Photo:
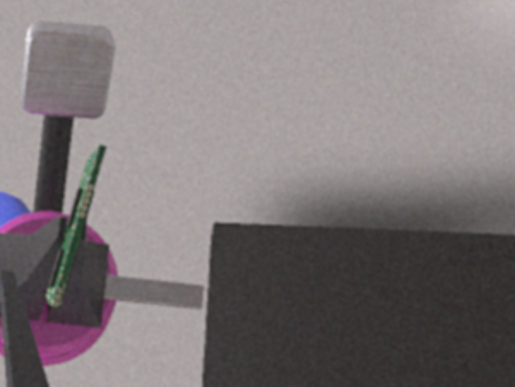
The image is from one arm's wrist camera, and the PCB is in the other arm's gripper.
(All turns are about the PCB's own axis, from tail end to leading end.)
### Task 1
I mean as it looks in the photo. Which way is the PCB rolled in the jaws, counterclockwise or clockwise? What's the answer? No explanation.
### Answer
Clockwise
